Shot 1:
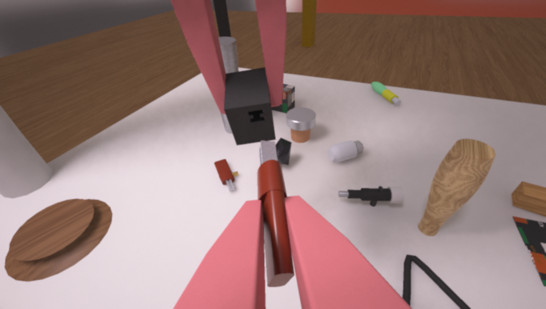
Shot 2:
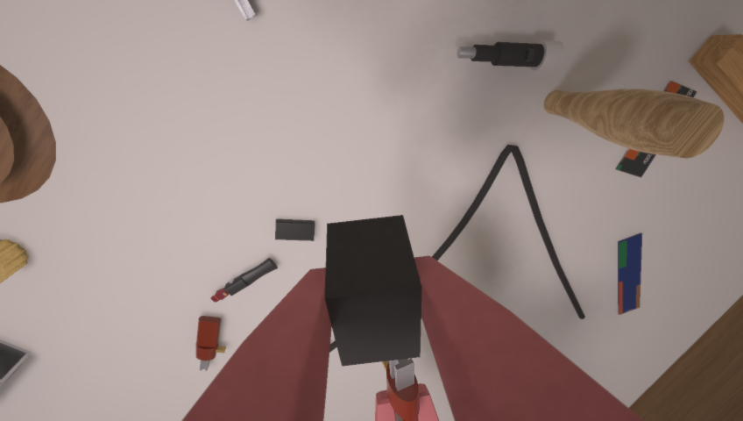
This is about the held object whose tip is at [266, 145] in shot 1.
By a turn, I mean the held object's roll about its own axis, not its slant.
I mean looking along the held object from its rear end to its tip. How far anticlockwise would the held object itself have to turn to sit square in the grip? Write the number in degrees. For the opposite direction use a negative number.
13
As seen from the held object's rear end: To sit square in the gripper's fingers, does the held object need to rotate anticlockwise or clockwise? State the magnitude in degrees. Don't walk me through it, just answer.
13° anticlockwise
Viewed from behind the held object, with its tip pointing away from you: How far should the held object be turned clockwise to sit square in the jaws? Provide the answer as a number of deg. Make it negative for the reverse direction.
-13
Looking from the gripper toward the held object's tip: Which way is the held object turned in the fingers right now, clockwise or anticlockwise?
clockwise
